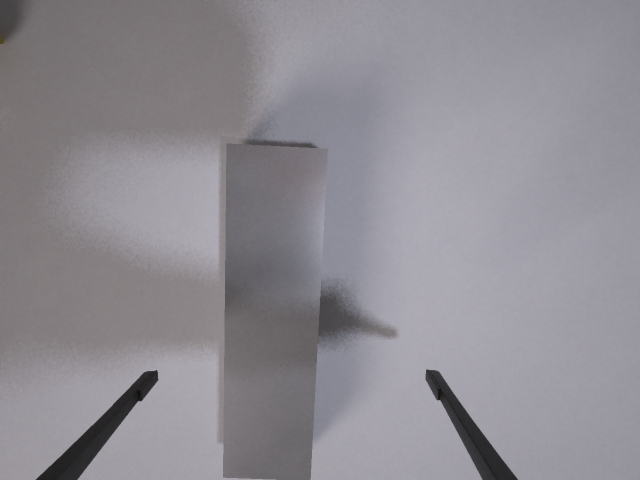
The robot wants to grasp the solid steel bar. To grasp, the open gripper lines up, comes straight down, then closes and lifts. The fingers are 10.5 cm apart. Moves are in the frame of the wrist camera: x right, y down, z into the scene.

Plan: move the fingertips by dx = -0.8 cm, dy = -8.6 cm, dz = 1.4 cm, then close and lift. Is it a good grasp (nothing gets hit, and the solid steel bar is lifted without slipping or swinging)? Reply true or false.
false

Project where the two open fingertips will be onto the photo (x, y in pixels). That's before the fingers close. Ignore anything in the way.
(153, 164) and (397, 164)

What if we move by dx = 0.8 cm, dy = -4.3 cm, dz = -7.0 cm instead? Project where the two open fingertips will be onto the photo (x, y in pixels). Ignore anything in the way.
(52, 289) and (557, 289)

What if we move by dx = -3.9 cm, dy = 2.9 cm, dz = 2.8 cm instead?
(100, 415) and (325, 415)
